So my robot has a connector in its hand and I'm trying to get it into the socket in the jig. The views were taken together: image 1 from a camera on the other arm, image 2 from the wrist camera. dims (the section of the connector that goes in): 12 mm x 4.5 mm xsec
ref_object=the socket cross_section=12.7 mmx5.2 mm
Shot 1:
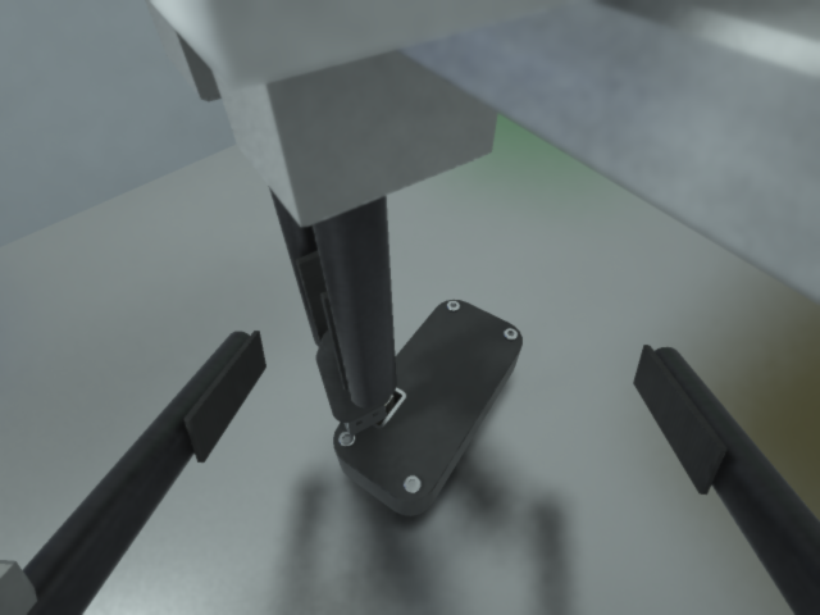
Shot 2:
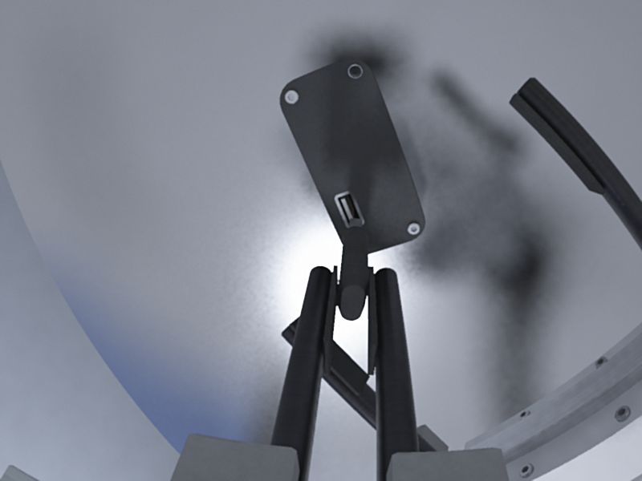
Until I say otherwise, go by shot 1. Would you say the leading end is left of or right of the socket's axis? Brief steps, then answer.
Leading end at (365, 421), socket at (385, 406)
Gap along the axis ≈ 2.6 mm
Pushed straight in, it lands at (366, 424)
Its miss has a component of 21.3 px left
Scale that way ≈ 3.26 px/mm
Offset = 21.3 / 3.26 = 6.5 mm
So: left
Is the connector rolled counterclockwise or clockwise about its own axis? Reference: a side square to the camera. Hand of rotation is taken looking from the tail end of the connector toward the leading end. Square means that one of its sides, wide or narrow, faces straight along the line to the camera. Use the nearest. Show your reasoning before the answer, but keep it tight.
Across its leading end, its midline runs from (347, 430) to (383, 411)
Square to the camera, that would run from (345, 425) to (385, 416)
So it's rolled about 17° counterclockwise
So: counterclockwise
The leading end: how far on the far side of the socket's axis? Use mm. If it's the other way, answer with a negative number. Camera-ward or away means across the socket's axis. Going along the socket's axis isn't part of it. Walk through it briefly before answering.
Shot 1: leading end at (365, 421), socket at (385, 406)
Shot 2: leading end at (354, 232), socket at (349, 210)
Let g be the gap along the axis, d the offset away from shot 1's camera, and s the offset to the right in shot 1
s ≈ -6.5 mm
In shot 1 it looks -3.7 mm out along the axis: 0.46 g + 0.89 d + 0.04 s = -3.7
In shot 2 it looks 8.4 mm out along the axis: 0.38 g - 0.33 d - 0.86 s = 8.4
Solving: g = 2.8 mm, d = -5.3 mm
So: -5.3
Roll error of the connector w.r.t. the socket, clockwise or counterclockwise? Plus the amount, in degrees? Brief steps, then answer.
Across its leading end, its midline runs from (347, 430) to (383, 411)
Matched to the socket, that would run from (353, 436) to (377, 406)
So it's rolled about 26° clockwise
So: clockwise, 26 degrees
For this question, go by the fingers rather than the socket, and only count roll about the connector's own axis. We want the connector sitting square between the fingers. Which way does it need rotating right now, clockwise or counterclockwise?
It needs rotating counterclockwise, by 4°.
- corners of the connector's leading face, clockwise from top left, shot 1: (344, 424), (379, 406), (386, 417), (350, 436)
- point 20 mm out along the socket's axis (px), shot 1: (381, 372)
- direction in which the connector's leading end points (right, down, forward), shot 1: [0.00, 0.64, 0.77]
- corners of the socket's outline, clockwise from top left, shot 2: (337, 197), (349, 193), (361, 222), (349, 226)
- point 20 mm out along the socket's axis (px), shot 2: (348, 233)
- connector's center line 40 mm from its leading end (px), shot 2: (352, 294)
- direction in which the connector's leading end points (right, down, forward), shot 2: [0.09, -0.46, 0.88]
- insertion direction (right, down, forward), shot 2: [0.09, -0.46, 0.88]
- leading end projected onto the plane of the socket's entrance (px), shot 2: (354, 229)
